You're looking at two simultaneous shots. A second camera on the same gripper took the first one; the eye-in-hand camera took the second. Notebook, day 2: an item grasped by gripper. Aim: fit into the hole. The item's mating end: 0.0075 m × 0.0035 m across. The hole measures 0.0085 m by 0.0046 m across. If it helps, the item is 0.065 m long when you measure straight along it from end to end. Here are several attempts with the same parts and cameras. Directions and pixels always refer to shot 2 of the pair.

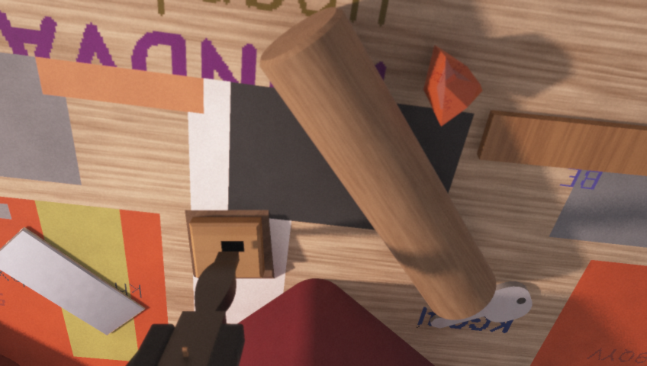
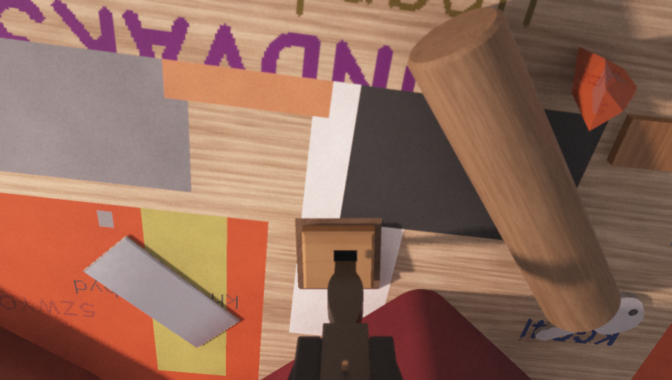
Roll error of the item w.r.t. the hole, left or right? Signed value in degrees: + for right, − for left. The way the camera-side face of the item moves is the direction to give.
0
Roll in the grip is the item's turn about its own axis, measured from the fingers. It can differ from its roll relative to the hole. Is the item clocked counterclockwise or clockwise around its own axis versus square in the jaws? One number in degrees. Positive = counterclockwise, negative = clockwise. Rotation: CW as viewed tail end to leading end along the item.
0

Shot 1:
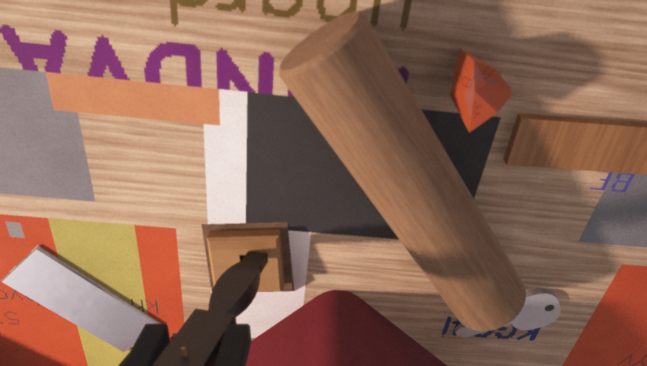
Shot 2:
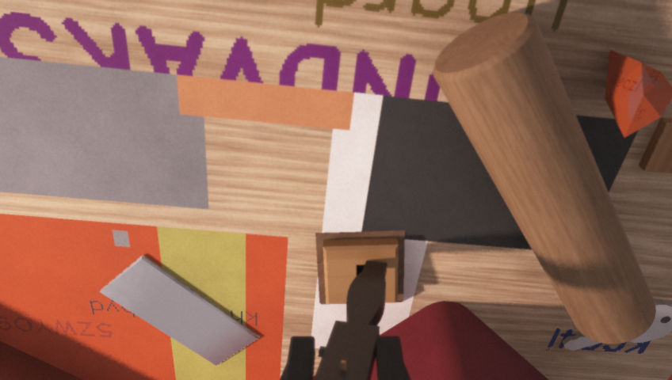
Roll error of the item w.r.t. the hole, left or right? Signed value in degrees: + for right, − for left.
+2
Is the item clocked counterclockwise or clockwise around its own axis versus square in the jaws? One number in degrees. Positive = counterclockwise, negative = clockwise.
0

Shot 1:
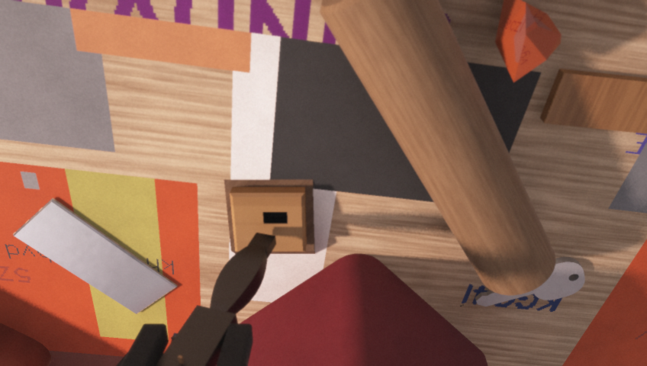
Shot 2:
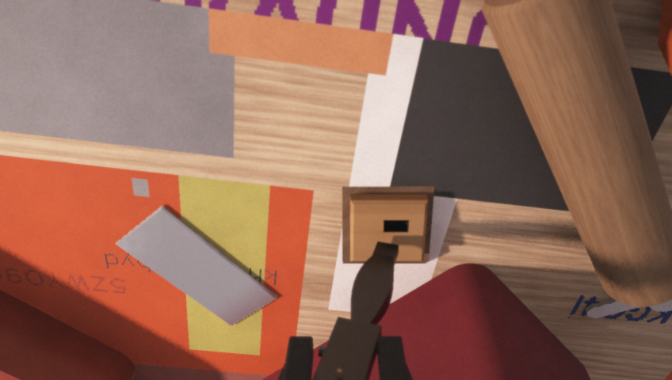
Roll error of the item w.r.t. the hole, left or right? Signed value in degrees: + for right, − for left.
0
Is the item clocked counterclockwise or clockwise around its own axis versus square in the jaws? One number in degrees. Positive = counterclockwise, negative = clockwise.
+2
